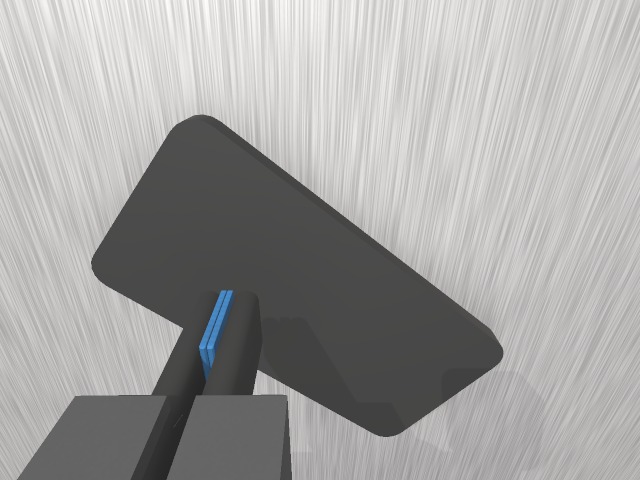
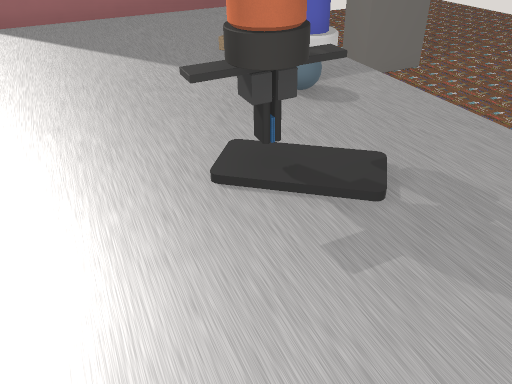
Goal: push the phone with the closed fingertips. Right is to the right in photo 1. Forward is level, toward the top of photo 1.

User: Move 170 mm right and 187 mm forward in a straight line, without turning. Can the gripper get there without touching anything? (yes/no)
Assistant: no
